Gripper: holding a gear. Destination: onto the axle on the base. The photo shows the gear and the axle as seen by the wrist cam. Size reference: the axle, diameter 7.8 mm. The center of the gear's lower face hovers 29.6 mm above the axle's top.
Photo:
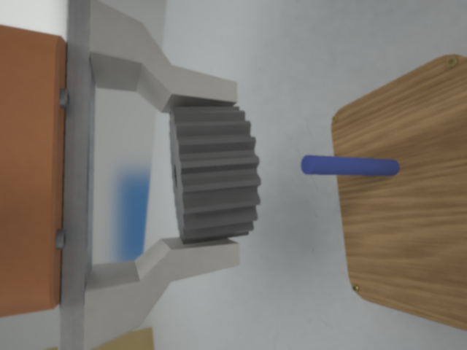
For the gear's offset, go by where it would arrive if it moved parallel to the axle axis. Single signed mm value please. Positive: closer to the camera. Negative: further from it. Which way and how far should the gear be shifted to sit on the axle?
2.0
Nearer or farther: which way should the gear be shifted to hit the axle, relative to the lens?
Nearer
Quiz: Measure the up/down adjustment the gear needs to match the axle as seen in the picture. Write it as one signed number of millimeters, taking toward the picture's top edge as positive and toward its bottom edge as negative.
+3.2 mm
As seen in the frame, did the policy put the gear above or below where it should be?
Below
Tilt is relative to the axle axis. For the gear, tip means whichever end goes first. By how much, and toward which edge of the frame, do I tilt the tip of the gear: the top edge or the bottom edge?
5.7° toward the bottom edge
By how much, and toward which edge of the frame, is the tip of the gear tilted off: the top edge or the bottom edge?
5.7° toward the top edge
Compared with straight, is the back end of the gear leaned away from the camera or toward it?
Away from the camera
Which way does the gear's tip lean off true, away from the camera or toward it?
Toward
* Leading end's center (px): (236, 171)
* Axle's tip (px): (307, 164)
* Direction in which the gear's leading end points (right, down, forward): [0.96, -0.08, 0.28]
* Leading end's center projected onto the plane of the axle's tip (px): (303, 172)
